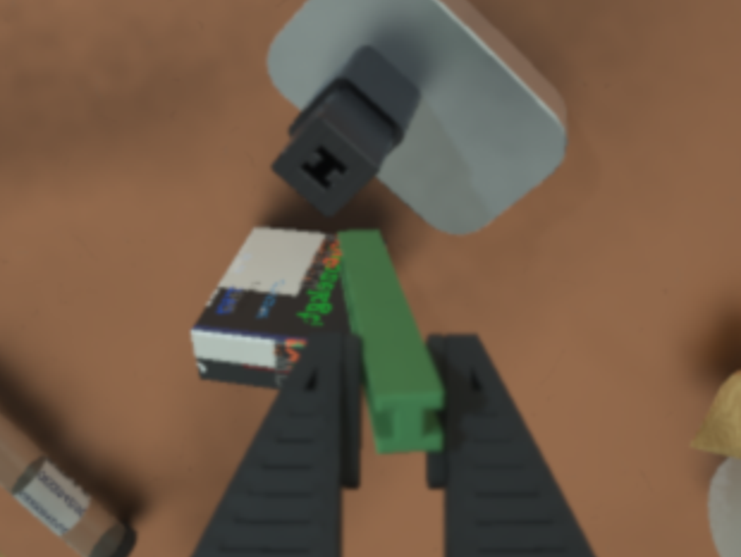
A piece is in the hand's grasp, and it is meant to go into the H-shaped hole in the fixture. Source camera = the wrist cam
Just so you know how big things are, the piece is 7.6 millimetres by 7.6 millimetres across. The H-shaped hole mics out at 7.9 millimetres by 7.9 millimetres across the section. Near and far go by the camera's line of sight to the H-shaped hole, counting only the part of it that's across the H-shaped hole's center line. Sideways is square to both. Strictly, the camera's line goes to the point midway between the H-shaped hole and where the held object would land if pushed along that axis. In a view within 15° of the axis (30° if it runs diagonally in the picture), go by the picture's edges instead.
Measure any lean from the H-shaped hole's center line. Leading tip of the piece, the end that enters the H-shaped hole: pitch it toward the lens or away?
Toward the lens
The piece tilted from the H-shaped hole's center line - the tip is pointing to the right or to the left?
Left
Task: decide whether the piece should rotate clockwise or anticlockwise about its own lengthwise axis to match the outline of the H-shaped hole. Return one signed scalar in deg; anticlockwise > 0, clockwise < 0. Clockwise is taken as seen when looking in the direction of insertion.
-43
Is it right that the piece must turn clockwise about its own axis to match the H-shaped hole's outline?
Yes
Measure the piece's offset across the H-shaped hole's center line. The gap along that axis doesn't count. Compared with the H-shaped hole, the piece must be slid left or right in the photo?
Left
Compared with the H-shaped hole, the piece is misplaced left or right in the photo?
Right
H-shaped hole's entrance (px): [323, 169]
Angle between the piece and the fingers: 48°
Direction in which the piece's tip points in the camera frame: [-0.15, -0.45, 0.88]
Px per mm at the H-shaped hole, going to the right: 4.5
